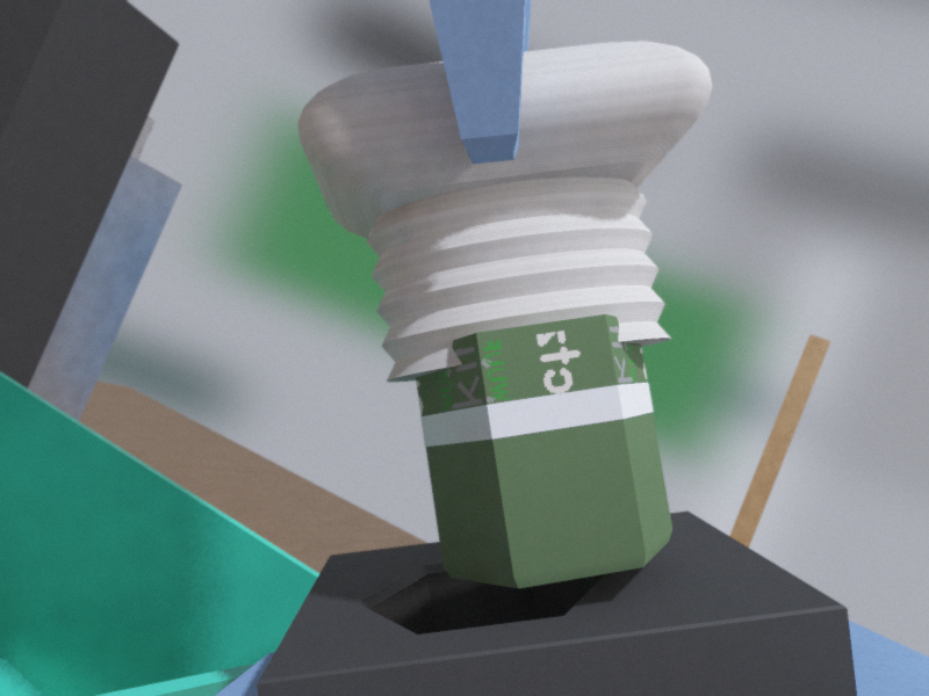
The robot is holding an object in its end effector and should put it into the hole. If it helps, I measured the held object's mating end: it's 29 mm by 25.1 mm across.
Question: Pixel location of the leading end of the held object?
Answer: [561, 559]

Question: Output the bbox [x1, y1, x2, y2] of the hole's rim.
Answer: [373, 555, 594, 628]

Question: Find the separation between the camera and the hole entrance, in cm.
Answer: 10.0 cm

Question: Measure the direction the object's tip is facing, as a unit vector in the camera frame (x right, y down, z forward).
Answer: [0.15, 0.98, -0.09]

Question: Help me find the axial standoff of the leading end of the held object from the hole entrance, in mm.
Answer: 2.8

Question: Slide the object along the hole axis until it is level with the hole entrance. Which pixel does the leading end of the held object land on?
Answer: [563, 581]

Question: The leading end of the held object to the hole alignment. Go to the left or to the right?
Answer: left

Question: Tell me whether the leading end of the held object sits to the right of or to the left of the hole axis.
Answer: right

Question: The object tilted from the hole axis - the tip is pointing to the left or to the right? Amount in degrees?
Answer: 2° right

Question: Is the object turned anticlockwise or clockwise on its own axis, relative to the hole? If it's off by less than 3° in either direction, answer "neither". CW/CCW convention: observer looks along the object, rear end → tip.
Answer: neither

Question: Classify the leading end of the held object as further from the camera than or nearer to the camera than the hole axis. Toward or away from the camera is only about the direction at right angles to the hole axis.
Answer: nearer

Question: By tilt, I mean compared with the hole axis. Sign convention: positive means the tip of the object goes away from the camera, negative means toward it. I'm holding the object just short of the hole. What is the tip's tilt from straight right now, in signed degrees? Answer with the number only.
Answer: -5

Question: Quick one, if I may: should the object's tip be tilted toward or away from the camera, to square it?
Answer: Away
